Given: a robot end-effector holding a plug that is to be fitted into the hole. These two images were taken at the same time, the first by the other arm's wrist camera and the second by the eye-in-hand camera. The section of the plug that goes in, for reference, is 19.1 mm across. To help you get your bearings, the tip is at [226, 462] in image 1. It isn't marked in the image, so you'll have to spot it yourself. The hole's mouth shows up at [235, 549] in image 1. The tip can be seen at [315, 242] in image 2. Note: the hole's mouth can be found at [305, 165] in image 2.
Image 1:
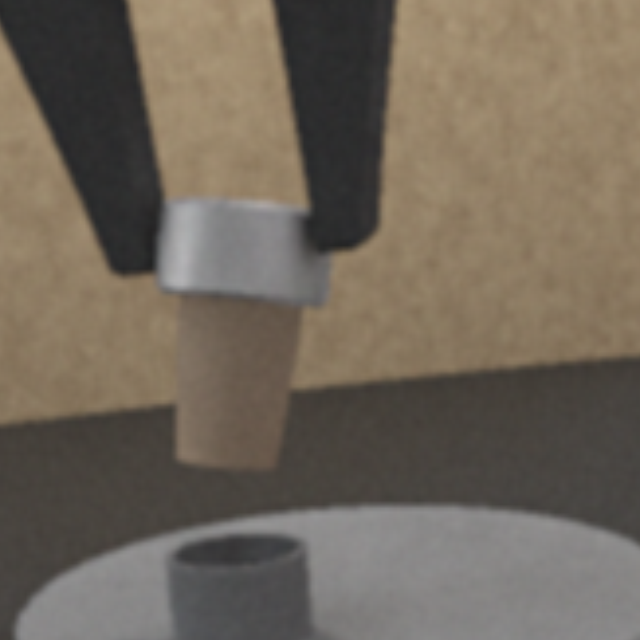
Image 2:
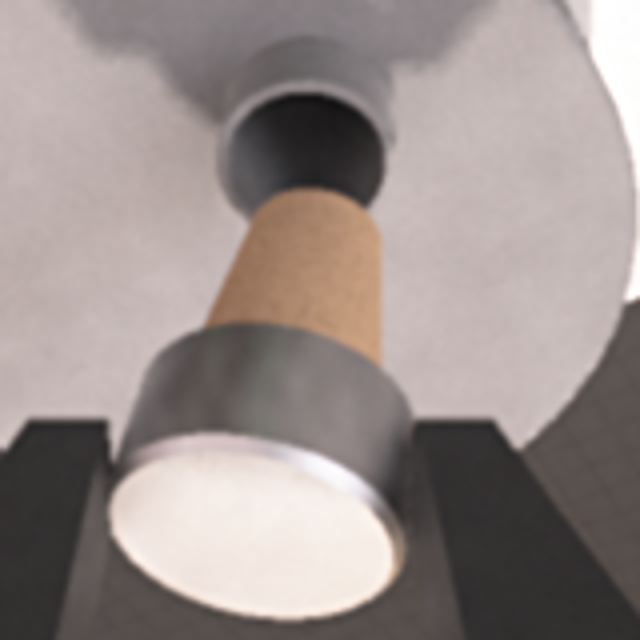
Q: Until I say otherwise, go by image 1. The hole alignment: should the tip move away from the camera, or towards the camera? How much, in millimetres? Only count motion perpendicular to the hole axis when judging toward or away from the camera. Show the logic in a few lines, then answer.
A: Image 1: tip at [226, 462], hole at [235, 549]
Image 2: tip at [315, 242], hole at [305, 165]
Let g be the gap along the axis, d the offset away from image 1's camera, and s the offset to the right in image 1
s ≈ -0.2 mm
In image 1 it looks 13.8 mm out along the axis: 0.97 g + 0.26 d = 13.8
In image 2 it looks 8.7 mm out along the axis: 0.48 g + 0.8 d + 0.36 s = 8.7
Solving: g = 13.5 mm, d = 2.9 mm
Answer: Towards, 2.9 mm
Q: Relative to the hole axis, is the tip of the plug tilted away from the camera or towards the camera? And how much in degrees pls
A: Towards, 5 degrees
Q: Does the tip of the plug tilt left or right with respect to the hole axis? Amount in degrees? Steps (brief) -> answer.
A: Tip at [226, 462]
30 mm back along its center line: [243, 270]
If it were straight, that would be at [209, 270]
The difference has a component of 34.3 px right
At about 6.53 px/mm, that's 34.3 / 6.53 = 5.3 mm
Its tail end leans asin(5.3 / 30) = 10° that way, so its tip points left
Answer: Left, 10 degrees
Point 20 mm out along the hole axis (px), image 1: [224, 424]
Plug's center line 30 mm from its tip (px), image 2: [269, 451]
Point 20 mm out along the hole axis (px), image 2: [302, 254]
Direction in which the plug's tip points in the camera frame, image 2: [0.17, -0.68, 0.72]
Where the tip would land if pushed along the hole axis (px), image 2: [316, 184]
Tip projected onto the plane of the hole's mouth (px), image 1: [233, 545]
